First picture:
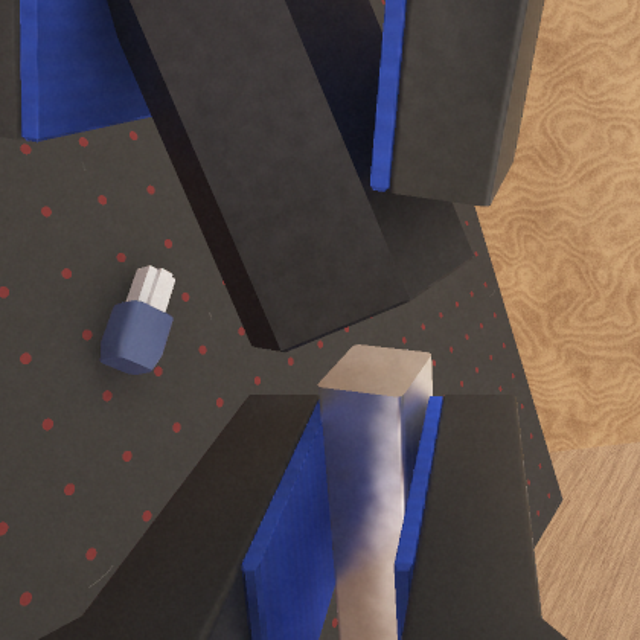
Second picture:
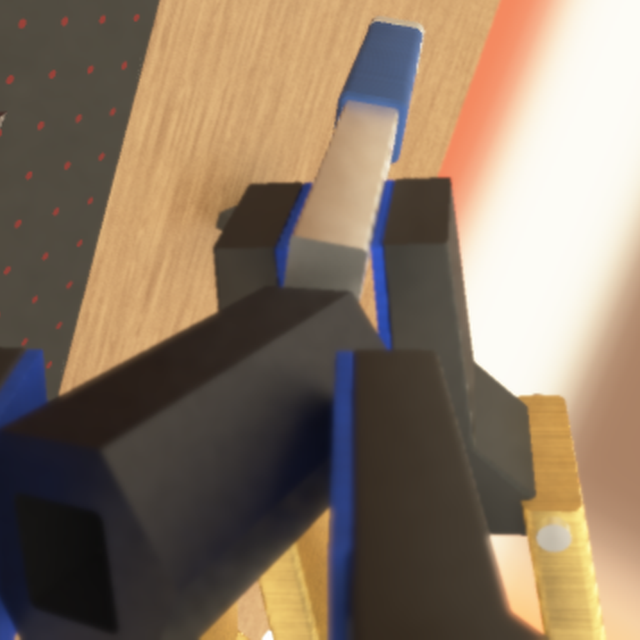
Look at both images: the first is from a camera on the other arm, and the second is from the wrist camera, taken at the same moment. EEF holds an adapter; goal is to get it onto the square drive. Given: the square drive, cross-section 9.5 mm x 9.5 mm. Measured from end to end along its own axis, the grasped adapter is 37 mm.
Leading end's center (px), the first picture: (364, 303)
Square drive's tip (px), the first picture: (376, 369)
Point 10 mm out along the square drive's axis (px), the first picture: (371, 283)
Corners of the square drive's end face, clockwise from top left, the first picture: (354, 344), (433, 352), (401, 397), (315, 386)
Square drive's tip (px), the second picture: (324, 276)
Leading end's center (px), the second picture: (319, 372)
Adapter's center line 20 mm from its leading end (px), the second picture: (207, 456)
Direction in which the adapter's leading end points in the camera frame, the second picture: [0.48, -0.14, 0.86]
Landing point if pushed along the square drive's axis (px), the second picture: (332, 321)
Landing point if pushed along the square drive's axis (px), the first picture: (370, 400)

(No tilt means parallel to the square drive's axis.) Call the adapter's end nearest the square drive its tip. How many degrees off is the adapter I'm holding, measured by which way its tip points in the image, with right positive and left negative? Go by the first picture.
19°

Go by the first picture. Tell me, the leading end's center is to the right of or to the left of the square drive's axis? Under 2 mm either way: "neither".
neither

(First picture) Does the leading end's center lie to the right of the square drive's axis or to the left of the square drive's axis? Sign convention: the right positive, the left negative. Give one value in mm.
-0.8

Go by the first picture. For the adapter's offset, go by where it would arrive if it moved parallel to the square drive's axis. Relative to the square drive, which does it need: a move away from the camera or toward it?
away

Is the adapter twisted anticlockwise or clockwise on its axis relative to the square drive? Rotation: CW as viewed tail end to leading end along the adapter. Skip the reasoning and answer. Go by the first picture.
Anticlockwise

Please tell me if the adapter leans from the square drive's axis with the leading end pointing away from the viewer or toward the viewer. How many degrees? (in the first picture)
Toward, 16 degrees

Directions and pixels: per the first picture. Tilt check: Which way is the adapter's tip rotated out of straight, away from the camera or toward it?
The tip is rotated 16° toward the camera.
